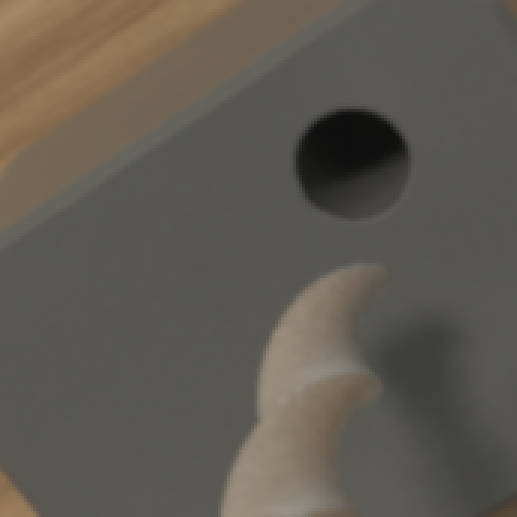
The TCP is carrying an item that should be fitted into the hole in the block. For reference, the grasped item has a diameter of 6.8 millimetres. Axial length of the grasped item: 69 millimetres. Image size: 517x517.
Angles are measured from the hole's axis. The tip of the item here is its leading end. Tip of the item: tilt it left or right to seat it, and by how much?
Left by 2°

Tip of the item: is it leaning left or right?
Right.

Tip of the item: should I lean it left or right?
Left.

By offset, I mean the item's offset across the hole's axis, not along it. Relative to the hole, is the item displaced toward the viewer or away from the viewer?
Away from the viewer

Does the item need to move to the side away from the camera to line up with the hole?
No
